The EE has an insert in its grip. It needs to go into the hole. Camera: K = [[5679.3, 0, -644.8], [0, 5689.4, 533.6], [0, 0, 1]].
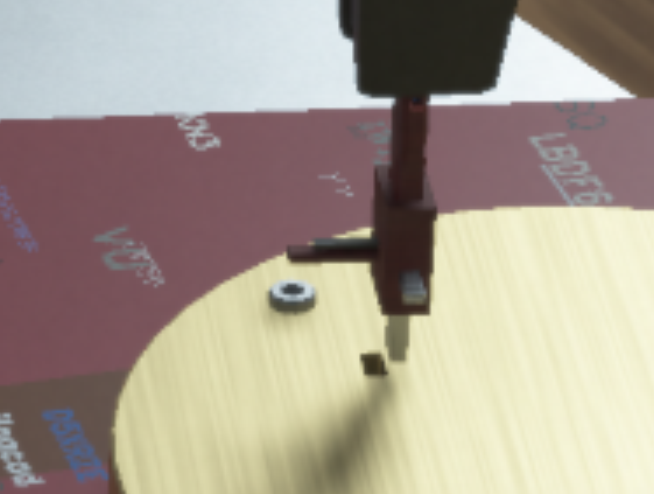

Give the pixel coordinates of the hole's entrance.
[373, 364]
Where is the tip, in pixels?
[395, 353]
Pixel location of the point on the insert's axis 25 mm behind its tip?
[409, 125]
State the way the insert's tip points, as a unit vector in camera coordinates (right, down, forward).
[0.05, 0.84, 0.54]
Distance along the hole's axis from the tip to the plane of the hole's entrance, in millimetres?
1.5 mm
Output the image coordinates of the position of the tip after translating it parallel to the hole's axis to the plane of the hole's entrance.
[395, 366]
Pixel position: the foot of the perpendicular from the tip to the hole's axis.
[374, 351]
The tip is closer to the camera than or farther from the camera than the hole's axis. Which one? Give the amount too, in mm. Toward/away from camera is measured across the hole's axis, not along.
closer, 0.1 mm
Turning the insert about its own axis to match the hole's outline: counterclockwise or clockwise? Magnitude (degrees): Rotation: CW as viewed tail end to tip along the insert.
Unclear from this view: somewhere between 31 degrees clockwise and 9 degrees counterclockwise. A closer look or another angle would help.
